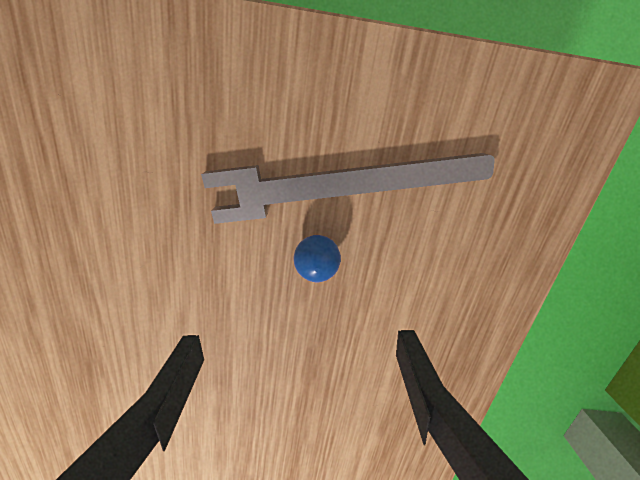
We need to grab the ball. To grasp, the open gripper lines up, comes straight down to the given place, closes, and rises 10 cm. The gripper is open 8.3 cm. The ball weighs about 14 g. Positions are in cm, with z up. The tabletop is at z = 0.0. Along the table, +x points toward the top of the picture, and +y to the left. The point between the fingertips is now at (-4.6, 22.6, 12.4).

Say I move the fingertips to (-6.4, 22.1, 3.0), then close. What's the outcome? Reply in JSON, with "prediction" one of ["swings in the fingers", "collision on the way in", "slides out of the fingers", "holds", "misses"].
{"prediction": "slides out of the fingers"}

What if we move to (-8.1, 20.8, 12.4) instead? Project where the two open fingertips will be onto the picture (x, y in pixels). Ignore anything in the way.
(251, 405) and (426, 401)

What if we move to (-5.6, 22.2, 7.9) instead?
(238, 304) and (384, 300)

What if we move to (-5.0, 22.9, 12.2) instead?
(197, 350) and (387, 345)

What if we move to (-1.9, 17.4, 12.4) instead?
(325, 293) and (536, 288)

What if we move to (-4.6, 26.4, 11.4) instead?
(126, 331) and (308, 326)

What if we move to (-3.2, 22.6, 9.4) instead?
(217, 281) and (385, 277)

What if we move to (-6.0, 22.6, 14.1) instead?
(193, 405) and (403, 400)

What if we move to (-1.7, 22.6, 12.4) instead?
(190, 289) and (404, 284)
